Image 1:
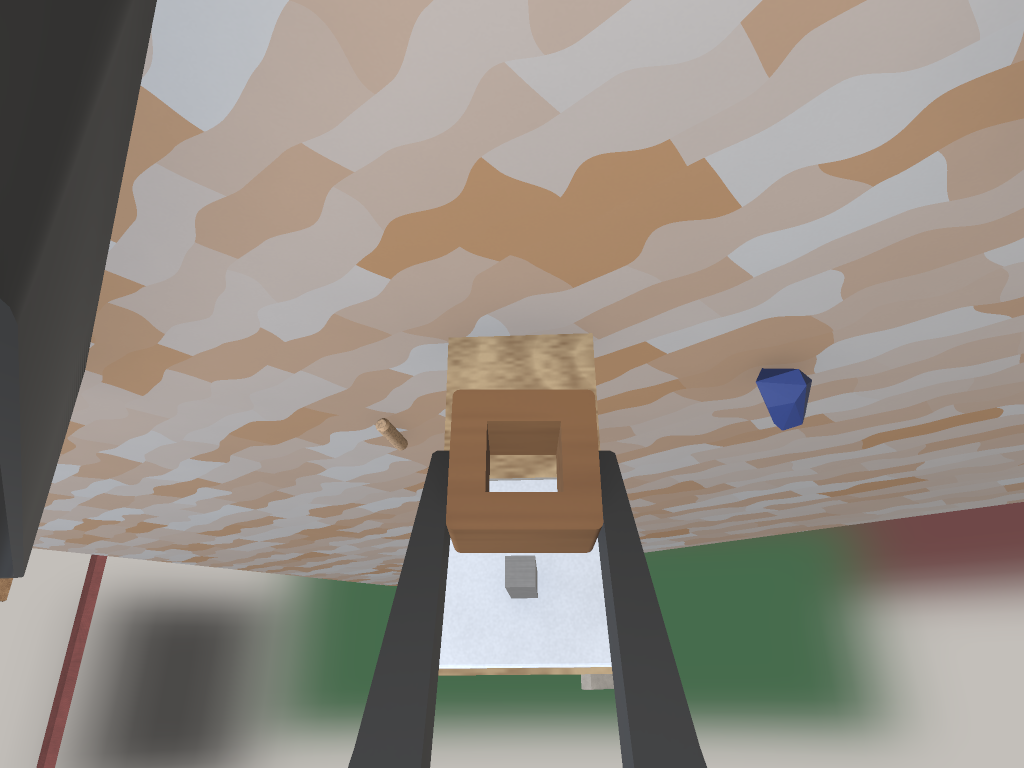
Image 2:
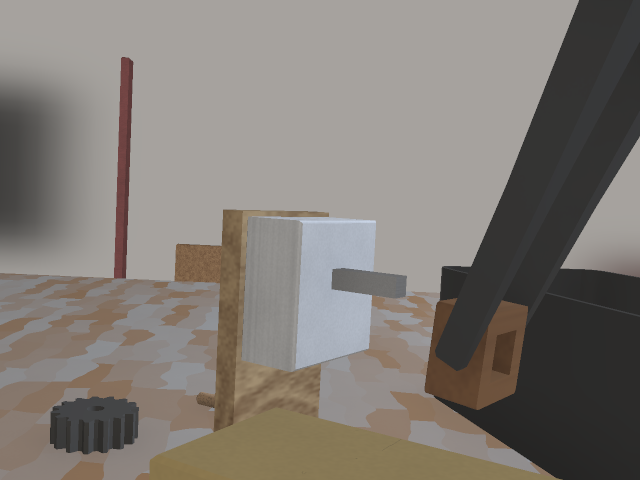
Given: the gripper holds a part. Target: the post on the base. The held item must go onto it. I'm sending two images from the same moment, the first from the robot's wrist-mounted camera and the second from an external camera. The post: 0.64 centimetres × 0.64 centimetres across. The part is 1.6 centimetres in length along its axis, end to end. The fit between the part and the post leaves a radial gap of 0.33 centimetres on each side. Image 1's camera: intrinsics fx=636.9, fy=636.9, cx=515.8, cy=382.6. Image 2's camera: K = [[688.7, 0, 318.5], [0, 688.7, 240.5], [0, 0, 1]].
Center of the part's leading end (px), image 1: [523, 486]
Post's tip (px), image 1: [520, 571]
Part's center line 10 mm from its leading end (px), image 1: [523, 467]
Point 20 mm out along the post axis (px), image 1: [515, 555]
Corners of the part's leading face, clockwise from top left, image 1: [459, 426], [586, 426], [593, 553], [453, 553]
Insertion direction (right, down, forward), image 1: [0.05, 0.41, 0.91]
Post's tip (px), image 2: [401, 287]
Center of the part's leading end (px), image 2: [451, 341]
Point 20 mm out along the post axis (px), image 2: [463, 295]
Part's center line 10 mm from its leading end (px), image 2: [484, 350]
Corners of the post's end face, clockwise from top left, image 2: [396, 277], [406, 275], [405, 296], [395, 298]
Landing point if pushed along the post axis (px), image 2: [395, 331]
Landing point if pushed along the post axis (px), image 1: [526, 508]
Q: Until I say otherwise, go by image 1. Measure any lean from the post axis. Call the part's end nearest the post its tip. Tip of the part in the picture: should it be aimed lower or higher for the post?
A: higher
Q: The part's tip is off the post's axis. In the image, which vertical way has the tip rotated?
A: Down
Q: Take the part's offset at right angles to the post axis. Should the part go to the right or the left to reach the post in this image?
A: The left
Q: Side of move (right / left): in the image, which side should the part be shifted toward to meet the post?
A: Left
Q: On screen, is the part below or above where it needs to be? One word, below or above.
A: above
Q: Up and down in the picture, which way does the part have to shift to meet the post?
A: Down
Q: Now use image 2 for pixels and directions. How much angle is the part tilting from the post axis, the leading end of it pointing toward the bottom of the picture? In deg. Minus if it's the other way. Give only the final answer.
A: -5
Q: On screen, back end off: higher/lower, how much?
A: Lower, 5°
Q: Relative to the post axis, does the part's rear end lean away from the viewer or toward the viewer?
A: Toward
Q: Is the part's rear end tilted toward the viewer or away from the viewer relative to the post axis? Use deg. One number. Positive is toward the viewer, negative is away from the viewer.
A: 2
